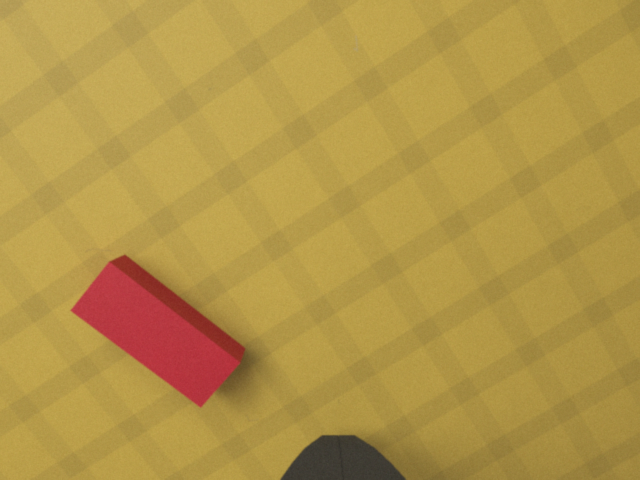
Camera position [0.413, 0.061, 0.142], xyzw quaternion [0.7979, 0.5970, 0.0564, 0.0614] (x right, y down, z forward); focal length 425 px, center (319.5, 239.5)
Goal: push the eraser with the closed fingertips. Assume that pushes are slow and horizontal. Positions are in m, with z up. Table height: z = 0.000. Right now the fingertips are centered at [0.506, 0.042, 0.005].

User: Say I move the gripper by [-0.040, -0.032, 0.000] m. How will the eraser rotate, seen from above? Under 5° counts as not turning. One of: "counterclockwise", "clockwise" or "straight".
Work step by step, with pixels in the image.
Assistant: The push goes from [338, 439] to [216, 363].
In the image, it goes mostly left.
The center of mass is at [162, 330].
The push's line passes through the center of mass.
Pushing left, through the center of mass, slides it with almost no turn.
Answer: straight
